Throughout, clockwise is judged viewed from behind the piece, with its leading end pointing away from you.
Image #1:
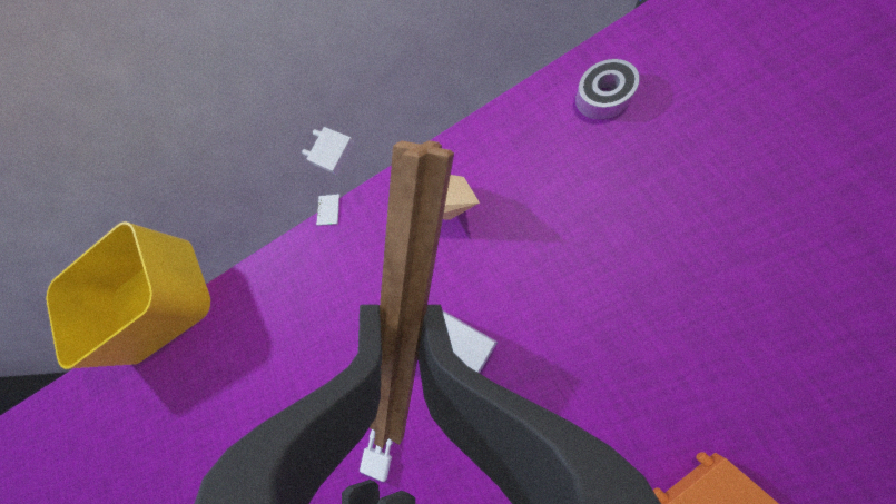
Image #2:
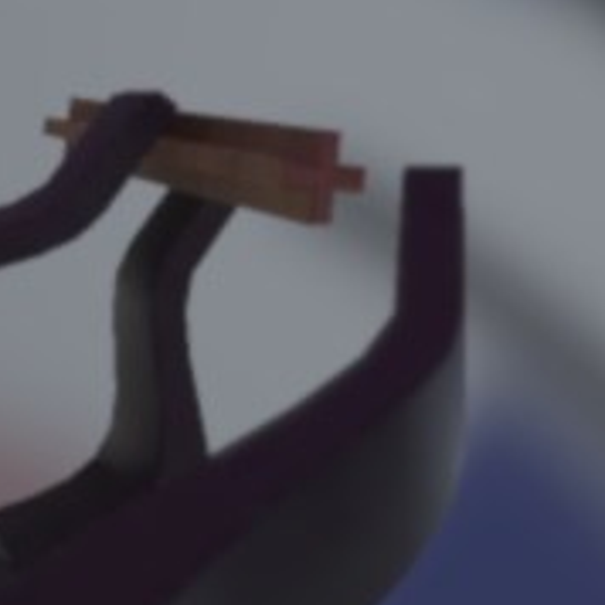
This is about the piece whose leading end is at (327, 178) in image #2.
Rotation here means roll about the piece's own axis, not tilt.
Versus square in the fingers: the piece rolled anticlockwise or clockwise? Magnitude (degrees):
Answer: 31° clockwise
